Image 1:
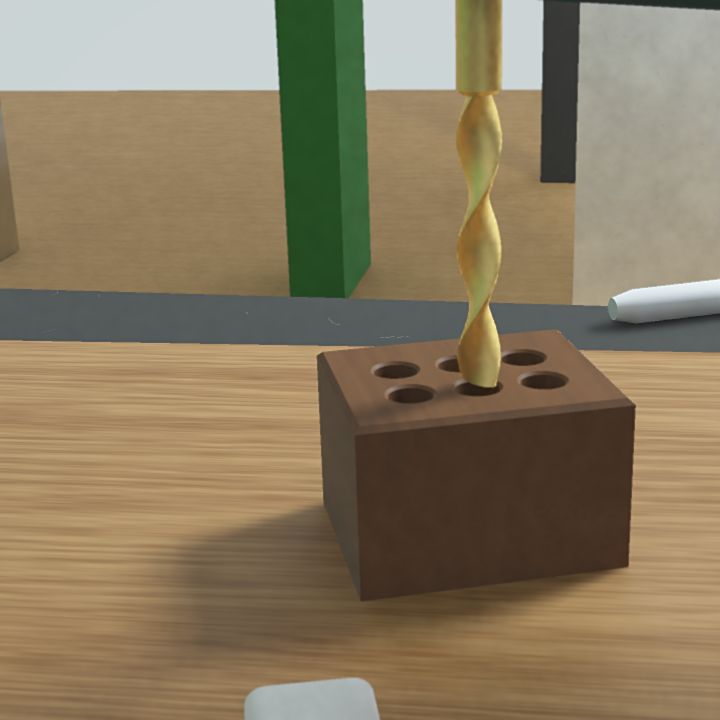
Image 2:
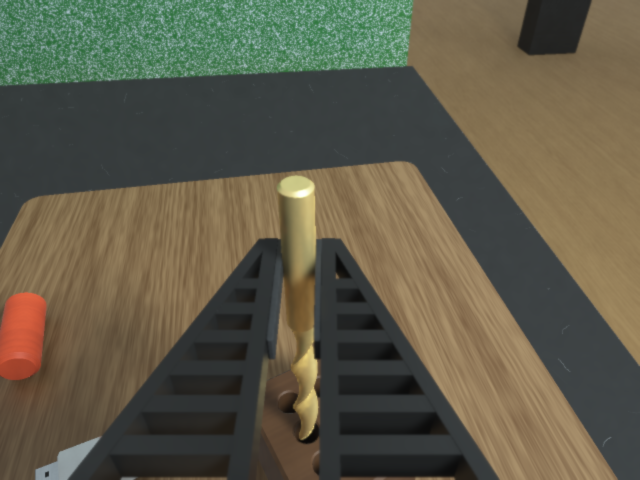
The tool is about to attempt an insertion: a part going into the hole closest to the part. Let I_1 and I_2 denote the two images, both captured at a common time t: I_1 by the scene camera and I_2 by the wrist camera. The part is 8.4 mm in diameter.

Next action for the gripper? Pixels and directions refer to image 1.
It's lined up and straight, so push it straight in.
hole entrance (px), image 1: [477, 386]
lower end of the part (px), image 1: [478, 381]
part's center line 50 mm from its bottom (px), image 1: [478, 124]
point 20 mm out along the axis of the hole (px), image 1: [477, 288]
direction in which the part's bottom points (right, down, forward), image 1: [0.03, 0.94, 0.35]
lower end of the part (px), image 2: [306, 429]
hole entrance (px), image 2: [306, 430]
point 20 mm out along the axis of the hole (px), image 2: [305, 397]
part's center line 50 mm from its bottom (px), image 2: [302, 335]
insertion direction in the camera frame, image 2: [0.00, 0.78, 0.63]
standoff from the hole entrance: 1 mm
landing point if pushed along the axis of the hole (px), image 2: [306, 431]
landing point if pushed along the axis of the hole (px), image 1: [478, 386]
